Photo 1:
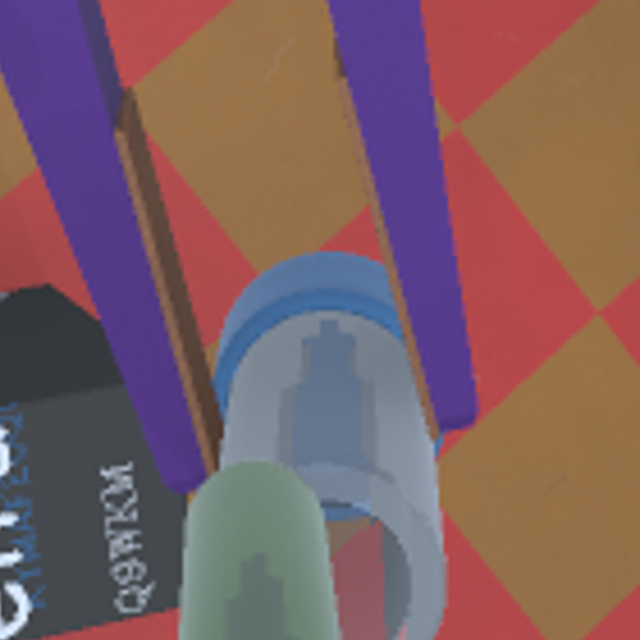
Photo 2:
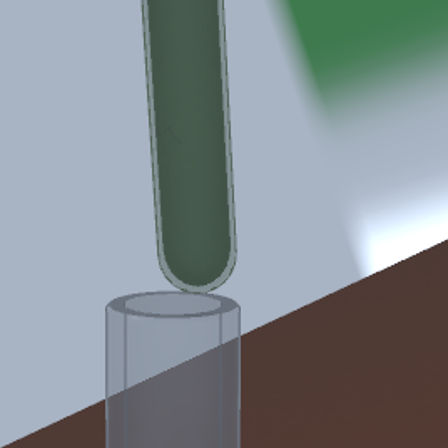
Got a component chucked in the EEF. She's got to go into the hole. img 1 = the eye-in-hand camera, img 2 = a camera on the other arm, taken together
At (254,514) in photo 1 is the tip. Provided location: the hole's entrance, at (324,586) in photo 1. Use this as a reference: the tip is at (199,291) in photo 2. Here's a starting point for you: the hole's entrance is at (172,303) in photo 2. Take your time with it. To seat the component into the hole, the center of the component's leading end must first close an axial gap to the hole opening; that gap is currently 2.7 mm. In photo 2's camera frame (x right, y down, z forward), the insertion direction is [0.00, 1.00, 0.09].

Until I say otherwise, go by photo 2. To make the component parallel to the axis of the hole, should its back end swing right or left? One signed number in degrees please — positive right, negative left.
3

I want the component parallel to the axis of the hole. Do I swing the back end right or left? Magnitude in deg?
3 deg right

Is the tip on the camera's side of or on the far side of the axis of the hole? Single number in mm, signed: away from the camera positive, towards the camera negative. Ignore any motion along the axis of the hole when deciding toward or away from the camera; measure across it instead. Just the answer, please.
-7

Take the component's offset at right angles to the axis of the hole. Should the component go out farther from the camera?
Yes

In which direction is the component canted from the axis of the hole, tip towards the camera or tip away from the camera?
Away

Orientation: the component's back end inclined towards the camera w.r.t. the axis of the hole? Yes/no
Yes
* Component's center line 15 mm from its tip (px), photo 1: (257,576)
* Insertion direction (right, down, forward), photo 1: [0.06, -0.07, 1.00]
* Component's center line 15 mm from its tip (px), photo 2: (191,157)
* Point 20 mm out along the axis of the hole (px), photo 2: (172,132)
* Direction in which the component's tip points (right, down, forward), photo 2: [0.06, 0.99, 0.15]
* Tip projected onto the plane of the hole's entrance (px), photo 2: (199,316)
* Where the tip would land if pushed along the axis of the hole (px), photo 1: (256,500)
